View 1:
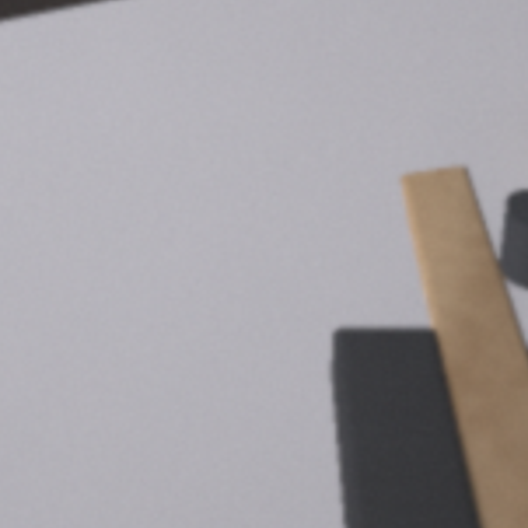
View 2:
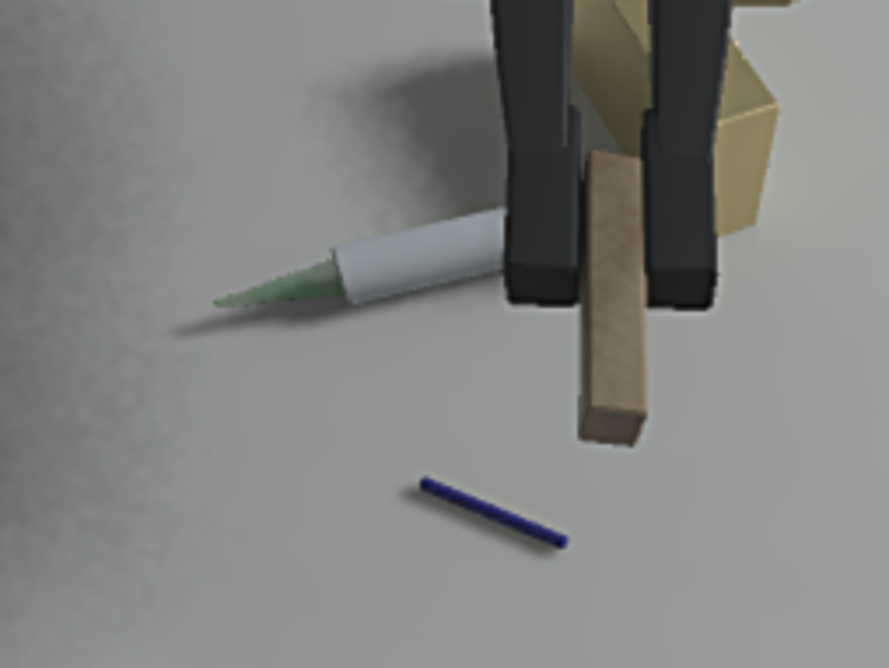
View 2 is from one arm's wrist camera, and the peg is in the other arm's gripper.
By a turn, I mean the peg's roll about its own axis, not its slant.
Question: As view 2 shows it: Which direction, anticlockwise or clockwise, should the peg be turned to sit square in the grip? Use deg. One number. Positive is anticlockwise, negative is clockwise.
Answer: 10
